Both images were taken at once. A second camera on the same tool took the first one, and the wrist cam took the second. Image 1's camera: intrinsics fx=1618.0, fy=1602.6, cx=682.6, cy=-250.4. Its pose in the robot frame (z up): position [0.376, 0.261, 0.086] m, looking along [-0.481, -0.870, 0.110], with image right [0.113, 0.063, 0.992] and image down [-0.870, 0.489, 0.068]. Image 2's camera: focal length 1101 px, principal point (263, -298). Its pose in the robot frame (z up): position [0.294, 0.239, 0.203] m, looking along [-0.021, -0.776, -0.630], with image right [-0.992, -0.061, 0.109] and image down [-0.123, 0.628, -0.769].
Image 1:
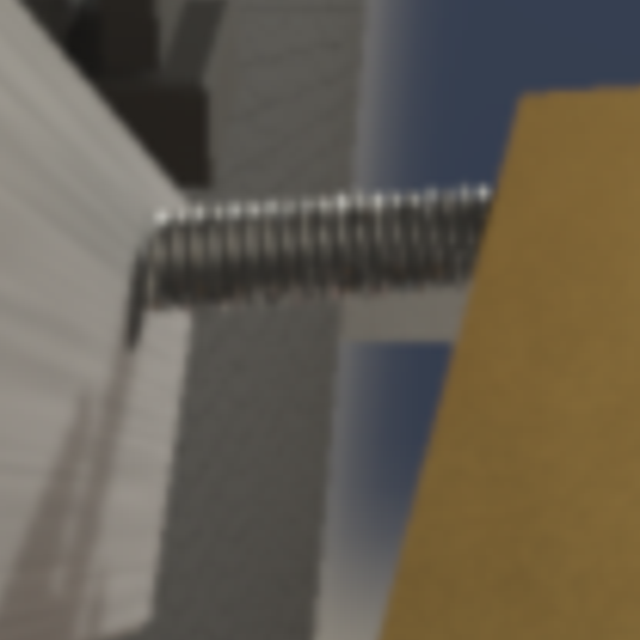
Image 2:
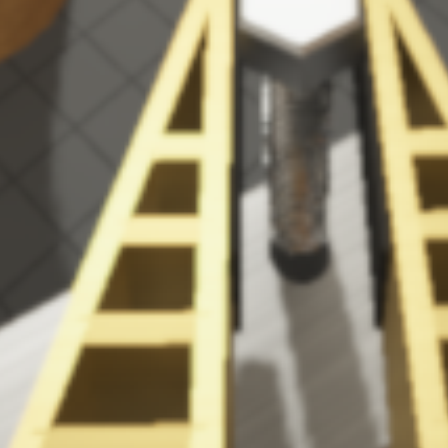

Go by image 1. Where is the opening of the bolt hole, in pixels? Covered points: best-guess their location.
(138, 294)

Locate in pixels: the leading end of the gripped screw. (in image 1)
(155, 261)

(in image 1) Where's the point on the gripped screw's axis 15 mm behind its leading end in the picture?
(355, 247)

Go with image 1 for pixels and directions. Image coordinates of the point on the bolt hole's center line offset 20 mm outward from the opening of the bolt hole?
(411, 302)

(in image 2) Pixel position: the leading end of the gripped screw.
(298, 225)

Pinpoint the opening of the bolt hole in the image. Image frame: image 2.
(299, 250)

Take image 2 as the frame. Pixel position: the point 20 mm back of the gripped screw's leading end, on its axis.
(298, 140)

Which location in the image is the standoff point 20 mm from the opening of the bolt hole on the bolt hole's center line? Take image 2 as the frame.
(322, 171)

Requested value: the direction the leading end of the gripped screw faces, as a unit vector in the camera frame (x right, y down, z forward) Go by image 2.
[0.02, 0.79, 0.61]

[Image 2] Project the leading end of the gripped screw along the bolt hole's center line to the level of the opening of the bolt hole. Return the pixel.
(297, 227)

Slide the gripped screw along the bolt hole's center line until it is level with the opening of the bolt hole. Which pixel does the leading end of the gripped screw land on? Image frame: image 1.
(147, 261)

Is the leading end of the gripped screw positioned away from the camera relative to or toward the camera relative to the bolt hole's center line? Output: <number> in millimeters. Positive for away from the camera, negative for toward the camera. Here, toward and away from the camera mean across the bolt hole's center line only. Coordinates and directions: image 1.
1.7

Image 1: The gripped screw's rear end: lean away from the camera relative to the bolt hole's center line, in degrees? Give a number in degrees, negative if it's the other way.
-5

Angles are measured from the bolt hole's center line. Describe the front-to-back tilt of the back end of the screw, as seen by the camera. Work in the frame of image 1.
Leaning toward the camera

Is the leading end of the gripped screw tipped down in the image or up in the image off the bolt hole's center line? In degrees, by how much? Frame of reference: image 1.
Down, 6°

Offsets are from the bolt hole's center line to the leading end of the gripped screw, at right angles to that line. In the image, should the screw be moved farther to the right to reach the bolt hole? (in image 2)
Yes

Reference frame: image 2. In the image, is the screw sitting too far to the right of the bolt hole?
No

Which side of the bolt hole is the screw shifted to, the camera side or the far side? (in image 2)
The far side, 2.7 mm.

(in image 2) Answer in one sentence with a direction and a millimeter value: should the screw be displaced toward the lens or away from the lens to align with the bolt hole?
It should be displaced 2.7 mm toward the lens.
